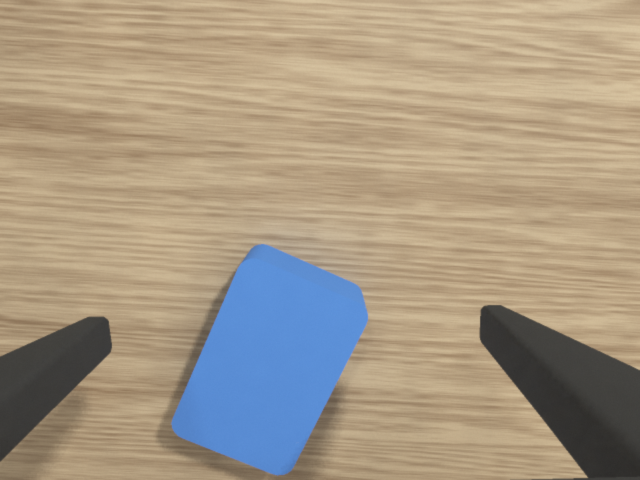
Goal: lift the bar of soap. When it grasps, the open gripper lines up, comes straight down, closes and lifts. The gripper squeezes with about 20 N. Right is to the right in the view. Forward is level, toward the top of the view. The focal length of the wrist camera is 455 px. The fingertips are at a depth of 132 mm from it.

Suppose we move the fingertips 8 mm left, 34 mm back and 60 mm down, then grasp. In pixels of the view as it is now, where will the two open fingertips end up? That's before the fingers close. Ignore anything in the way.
[162, 350] and [408, 344]

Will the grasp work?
Yes.
